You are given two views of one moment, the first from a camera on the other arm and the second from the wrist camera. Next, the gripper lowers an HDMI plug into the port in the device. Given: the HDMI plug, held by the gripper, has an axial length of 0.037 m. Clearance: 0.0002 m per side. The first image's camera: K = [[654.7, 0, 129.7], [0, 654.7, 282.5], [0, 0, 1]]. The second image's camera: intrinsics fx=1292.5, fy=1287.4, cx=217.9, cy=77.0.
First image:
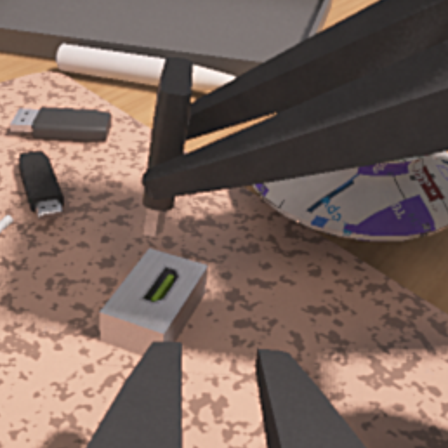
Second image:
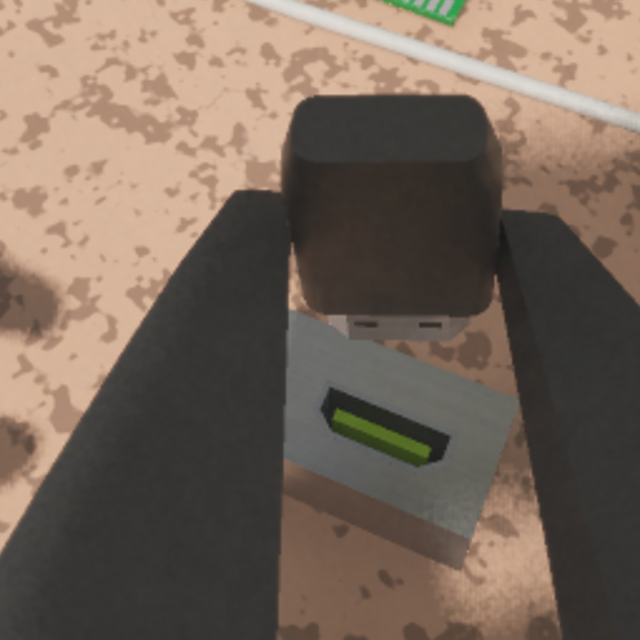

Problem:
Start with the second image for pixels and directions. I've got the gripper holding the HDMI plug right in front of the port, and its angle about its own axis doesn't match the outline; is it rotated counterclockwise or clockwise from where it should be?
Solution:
It's rotated 20° counterclockwise from where it should be.
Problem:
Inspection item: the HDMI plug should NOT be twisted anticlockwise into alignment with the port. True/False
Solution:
True
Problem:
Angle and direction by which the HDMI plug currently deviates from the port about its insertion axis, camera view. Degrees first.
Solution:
20° counterclockwise
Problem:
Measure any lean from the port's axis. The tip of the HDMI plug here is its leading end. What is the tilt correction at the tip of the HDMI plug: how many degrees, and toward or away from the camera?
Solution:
7° toward the camera
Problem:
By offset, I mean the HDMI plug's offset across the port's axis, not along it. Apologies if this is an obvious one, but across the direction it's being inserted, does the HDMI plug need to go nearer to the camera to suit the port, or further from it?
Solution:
nearer
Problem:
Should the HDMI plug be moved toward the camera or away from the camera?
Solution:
toward the camera
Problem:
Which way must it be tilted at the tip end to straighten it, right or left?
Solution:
left
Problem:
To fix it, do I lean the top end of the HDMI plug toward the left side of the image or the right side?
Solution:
Right side
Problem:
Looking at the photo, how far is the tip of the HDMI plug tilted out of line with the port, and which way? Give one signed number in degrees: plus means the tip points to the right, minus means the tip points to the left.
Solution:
5°
